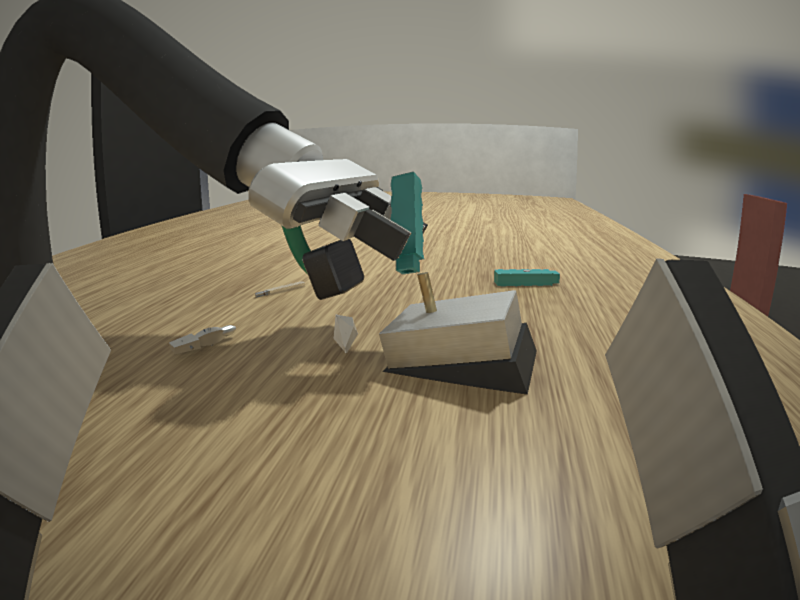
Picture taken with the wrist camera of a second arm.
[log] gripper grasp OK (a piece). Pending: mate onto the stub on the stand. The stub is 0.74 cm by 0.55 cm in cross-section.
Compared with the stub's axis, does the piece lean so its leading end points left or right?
left
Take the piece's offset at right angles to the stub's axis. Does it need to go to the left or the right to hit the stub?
right
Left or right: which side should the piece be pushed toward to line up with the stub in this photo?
right
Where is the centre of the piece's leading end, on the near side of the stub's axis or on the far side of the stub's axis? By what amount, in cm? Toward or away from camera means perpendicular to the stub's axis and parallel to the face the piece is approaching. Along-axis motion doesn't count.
Can't tell exactly from this view: somewhere between 0.00 cm and 1.50 cm to the far side. I'd look again from closer, or from another side.
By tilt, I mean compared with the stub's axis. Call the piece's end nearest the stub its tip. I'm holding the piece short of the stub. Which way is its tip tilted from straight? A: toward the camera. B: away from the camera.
A
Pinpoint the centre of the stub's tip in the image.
(422, 273)
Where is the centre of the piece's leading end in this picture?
(407, 271)
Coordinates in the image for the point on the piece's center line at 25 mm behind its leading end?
(407, 234)
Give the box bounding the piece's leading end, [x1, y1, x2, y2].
[394, 267, 420, 274]
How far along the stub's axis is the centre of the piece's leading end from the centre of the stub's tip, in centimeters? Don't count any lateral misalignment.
0.28 cm
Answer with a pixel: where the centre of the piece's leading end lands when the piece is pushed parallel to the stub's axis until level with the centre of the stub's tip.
(408, 275)
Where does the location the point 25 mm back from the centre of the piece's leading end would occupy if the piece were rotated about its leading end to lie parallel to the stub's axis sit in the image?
(398, 232)
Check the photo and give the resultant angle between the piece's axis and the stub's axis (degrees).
30
